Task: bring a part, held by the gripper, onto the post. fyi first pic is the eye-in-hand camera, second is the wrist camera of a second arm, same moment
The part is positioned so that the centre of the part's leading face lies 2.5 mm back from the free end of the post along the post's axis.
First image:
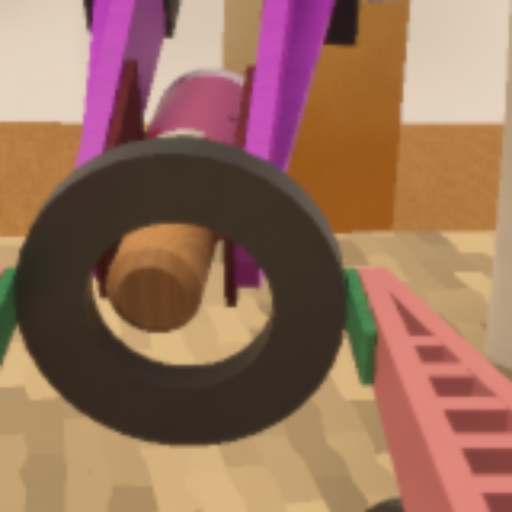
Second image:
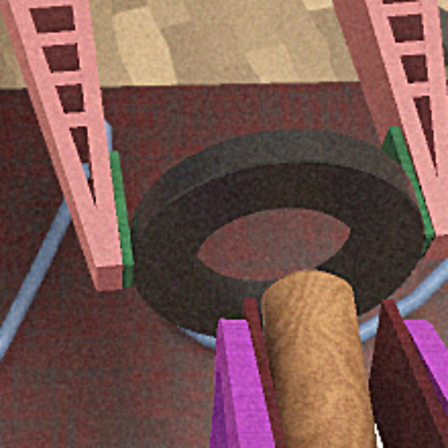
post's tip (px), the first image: (151, 297)
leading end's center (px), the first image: (183, 287)
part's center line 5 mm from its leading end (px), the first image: (179, 305)
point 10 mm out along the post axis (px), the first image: (139, 334)
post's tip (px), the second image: (305, 289)
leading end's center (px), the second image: (275, 262)
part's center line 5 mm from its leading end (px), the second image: (271, 237)
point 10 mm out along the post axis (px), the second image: (299, 238)
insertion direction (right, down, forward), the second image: [-0.03, 0.81, -0.59]
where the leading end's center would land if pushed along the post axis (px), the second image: (276, 275)
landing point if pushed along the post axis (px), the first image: (185, 278)
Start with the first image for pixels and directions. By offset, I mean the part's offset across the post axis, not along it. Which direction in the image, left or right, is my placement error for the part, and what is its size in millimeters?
Right, 3.7 mm
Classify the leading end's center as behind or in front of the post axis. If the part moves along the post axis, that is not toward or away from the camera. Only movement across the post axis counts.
in front
